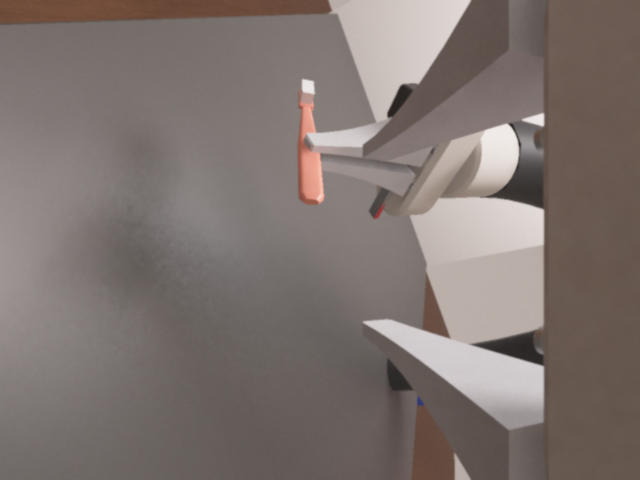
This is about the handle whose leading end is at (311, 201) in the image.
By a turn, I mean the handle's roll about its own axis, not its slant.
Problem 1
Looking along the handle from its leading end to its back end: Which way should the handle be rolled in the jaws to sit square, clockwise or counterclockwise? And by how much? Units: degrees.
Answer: Clockwise, 6 degrees
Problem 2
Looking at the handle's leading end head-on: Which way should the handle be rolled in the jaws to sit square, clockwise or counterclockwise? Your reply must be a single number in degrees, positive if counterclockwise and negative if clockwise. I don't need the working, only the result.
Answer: -6
